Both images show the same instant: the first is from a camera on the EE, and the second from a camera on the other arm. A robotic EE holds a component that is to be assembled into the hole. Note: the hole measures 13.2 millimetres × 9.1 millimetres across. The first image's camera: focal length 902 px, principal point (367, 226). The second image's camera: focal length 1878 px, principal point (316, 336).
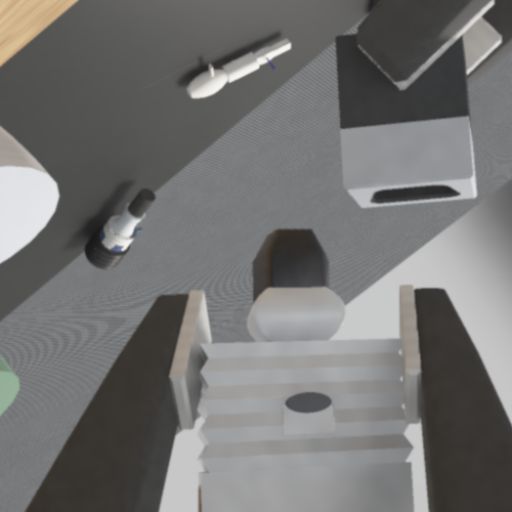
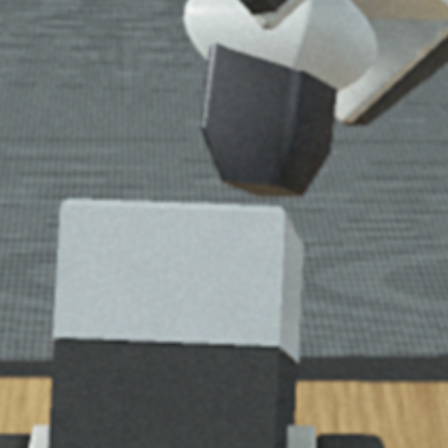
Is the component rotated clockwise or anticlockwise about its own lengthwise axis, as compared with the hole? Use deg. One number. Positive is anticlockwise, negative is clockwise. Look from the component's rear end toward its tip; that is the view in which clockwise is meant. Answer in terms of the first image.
-21

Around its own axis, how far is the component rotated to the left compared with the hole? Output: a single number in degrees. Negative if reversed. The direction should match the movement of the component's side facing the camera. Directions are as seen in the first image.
-21

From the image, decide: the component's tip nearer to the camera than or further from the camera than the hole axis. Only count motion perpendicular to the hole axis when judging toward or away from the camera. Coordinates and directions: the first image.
nearer

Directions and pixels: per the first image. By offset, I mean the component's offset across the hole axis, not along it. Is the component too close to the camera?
Yes.

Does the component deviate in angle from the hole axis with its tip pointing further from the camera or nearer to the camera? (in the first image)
further

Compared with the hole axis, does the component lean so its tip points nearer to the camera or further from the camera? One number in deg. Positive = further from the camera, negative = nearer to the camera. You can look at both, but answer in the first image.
4

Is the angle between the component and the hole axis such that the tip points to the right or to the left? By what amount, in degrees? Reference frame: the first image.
0°

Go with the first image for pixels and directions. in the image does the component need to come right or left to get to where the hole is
right

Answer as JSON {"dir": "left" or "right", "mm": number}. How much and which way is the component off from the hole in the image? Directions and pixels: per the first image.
{"dir": "left", "mm": 18.7}
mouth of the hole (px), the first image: (413, 194)
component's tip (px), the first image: (292, 232)
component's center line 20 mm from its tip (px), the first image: (296, 365)
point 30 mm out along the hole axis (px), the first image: (427, 392)
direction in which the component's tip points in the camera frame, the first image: [-0.05, -0.97, 0.24]
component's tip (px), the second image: (265, 190)
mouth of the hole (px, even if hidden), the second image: (190, 221)
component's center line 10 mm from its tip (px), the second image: (279, 68)
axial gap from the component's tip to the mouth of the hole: 5.1 mm
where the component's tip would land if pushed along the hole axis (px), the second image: (262, 252)
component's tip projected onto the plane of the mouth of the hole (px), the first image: (290, 200)
